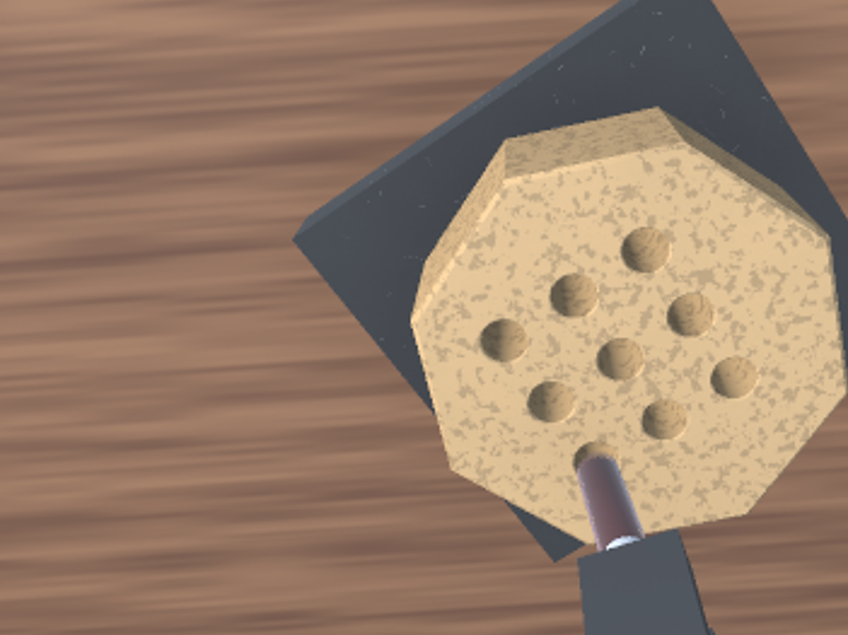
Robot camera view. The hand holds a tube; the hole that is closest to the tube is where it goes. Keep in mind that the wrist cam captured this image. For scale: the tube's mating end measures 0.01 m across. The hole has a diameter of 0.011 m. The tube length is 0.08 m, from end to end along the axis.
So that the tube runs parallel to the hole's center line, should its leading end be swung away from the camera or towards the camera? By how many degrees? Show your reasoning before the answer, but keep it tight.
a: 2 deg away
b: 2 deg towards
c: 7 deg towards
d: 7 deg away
Leading end at [597, 470]
30 mm back along its center line: [619, 535]
If it were straight, that would be at [610, 553]
The difference has a component of 15.1 px towards the camera
At about 4.12 px/mm, that's 15.1 / 4.12 = 3.7 mm
Its rear end leans asin(3.7 / 30) = 7° that way, so its leading end points away from the camera
So: c
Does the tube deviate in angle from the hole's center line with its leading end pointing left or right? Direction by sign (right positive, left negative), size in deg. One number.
-5
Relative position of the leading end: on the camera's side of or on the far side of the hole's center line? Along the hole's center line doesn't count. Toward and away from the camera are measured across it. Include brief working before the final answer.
Leading end at [597, 470], hole at [596, 462]
Gap along the axis ≈ 8.3 mm
Pushed straight in, it lands at [594, 451]
Its miss has a component of 11.2 px towards the camera
Scale that way ≈ 3.56 px/mm
Offset = 11.2 / 3.56 = 3.1 mm
So: camera's side
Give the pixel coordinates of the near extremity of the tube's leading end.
[594, 452]
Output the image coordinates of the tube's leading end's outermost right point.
[615, 467]
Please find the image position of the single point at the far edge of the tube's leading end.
[600, 487]
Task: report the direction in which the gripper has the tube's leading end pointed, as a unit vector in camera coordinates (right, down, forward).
[-0.07, -0.16, 0.98]
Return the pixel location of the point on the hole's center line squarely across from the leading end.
[599, 481]
